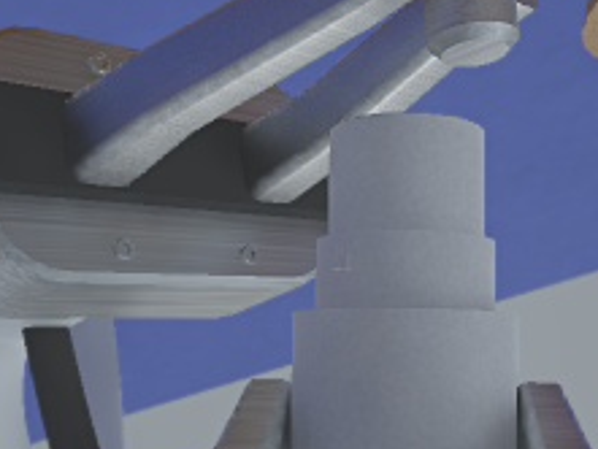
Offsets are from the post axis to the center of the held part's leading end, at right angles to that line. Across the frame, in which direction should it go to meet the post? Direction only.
right
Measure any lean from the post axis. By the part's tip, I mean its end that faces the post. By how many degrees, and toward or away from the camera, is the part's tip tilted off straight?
3 degrees, toward the camera.
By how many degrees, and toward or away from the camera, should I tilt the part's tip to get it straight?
3 degrees, away from the camera.
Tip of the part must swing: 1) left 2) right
1
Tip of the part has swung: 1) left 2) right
2
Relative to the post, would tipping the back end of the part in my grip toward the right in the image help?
Yes
